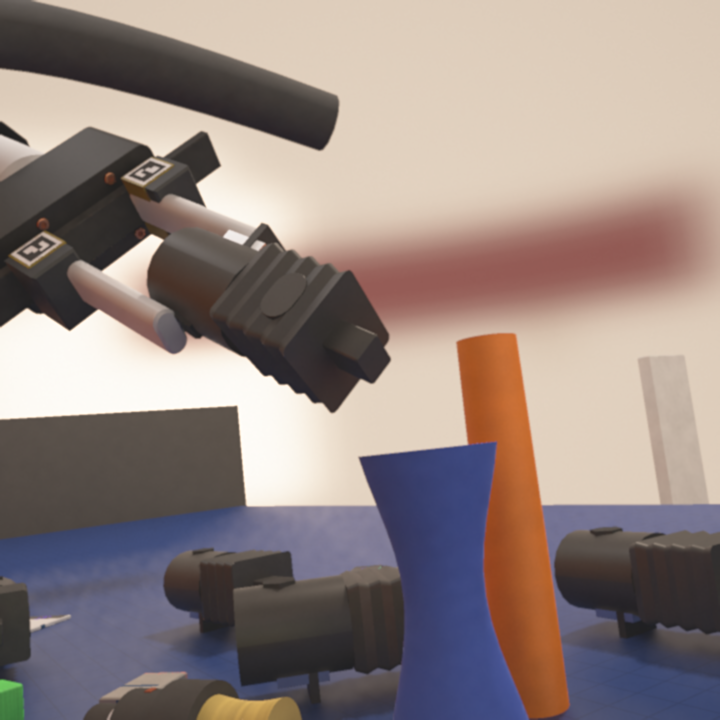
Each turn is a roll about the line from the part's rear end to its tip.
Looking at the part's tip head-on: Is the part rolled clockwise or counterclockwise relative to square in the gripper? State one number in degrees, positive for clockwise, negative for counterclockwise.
-12
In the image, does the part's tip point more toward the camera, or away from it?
Toward
